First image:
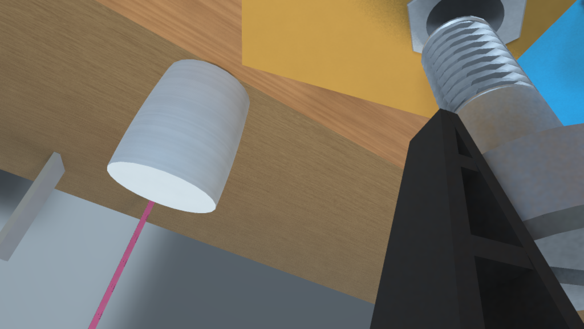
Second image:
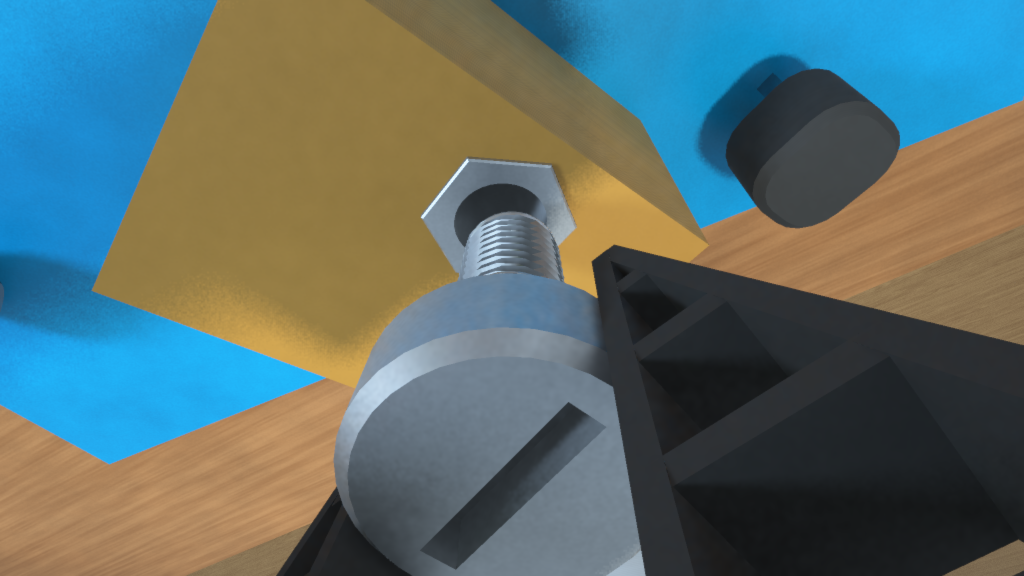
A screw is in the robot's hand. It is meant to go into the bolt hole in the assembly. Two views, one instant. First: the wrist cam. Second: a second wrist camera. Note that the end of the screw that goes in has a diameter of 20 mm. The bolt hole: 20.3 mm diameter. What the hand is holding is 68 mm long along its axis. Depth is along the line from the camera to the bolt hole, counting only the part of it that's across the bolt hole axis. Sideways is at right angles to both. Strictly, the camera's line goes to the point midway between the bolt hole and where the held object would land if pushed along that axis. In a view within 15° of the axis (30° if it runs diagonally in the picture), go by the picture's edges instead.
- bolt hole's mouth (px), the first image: [463, 21]
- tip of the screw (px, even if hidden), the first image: [455, 48]
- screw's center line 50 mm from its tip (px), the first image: [530, 187]
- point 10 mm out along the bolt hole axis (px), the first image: [463, 45]
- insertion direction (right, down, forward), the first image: [0.24, -0.86, 0.46]
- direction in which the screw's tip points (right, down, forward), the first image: [0.04, -0.75, 0.66]
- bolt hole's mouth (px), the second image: [500, 223]
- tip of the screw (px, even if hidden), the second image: [512, 254]
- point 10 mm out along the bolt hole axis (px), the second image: [504, 251]
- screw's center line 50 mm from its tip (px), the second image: [509, 394]
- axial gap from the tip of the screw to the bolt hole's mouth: 8.3 mm
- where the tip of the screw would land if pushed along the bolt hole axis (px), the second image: [508, 231]
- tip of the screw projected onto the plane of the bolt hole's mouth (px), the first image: [456, 28]
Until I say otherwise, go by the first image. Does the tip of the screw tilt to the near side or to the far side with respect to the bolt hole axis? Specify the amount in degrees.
far side, 8°
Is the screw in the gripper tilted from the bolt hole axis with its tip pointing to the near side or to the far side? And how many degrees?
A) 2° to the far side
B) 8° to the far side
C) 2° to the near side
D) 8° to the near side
B
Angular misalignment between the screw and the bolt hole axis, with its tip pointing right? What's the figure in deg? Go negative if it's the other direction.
-16
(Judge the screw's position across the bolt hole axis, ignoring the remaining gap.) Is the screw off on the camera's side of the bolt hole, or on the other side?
the other side
